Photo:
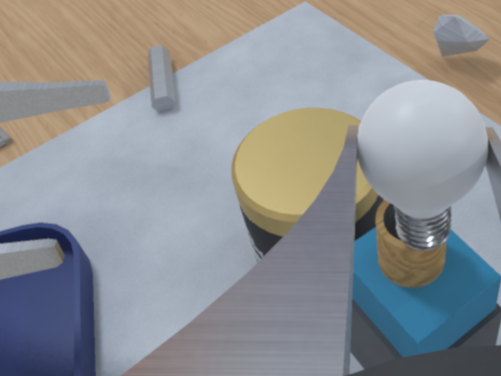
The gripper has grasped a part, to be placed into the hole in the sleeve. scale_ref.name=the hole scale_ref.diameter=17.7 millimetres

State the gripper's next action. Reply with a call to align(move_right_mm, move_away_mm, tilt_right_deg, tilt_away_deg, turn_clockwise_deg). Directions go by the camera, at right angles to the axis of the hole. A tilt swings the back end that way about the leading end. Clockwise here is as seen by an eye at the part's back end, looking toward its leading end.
align(-3.7, 3.8, 2, 0, 0)

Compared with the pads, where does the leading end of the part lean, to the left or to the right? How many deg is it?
right, 5°
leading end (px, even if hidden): [423, 228]
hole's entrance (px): [411, 218]
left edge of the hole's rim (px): [383, 217]
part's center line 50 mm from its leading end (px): [421, 112]
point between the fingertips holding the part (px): [419, 135]
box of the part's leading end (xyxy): [398, 207, 448, 249]
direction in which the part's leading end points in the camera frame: [0.07, 0.70, 0.71]
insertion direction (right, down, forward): [0.04, 0.70, 0.71]
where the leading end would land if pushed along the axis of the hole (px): [423, 228]
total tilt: 2°
